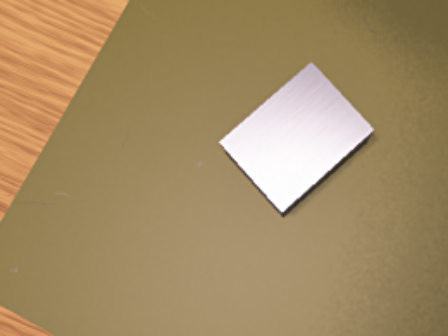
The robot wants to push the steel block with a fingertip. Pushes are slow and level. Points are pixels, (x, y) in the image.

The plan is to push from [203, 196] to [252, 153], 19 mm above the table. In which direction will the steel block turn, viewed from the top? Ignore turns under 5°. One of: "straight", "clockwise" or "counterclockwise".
clockwise
